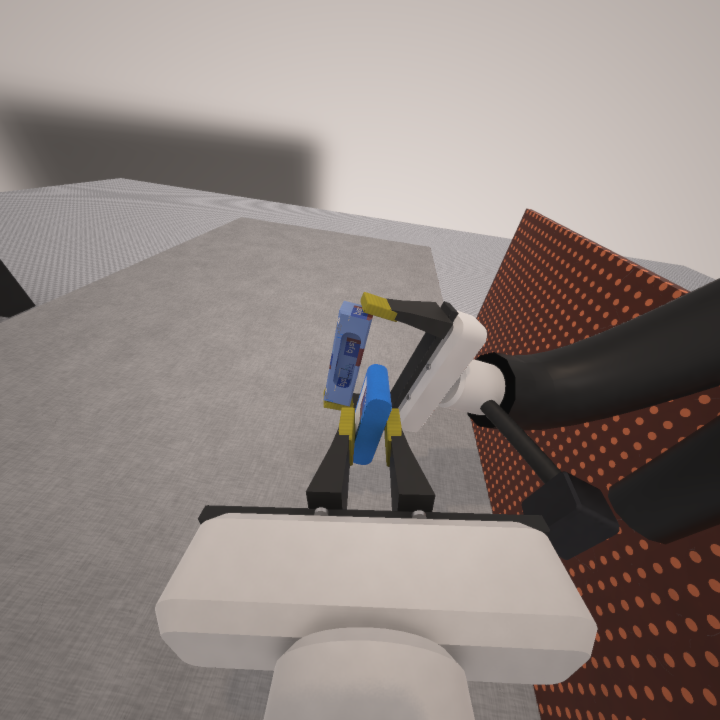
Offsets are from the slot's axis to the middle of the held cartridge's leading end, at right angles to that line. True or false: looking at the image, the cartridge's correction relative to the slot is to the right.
False
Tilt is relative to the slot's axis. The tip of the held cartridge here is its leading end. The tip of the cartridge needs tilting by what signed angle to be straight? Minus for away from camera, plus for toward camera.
+7.1°
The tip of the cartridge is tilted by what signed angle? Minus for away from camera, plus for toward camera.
-7.1°
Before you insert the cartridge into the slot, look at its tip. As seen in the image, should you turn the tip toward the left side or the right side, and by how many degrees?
The right side, 4.4 degrees
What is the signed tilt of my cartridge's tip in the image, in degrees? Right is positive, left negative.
-4.4°
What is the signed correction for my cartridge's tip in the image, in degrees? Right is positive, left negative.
4.4°
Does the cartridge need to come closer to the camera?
Yes.
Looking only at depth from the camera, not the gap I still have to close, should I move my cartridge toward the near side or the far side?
Toward the near side.
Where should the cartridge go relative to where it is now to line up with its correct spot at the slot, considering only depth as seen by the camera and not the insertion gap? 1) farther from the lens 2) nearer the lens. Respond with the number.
2
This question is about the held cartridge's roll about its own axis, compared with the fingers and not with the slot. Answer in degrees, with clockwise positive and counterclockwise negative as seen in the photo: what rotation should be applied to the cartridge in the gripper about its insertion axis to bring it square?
-14.2°
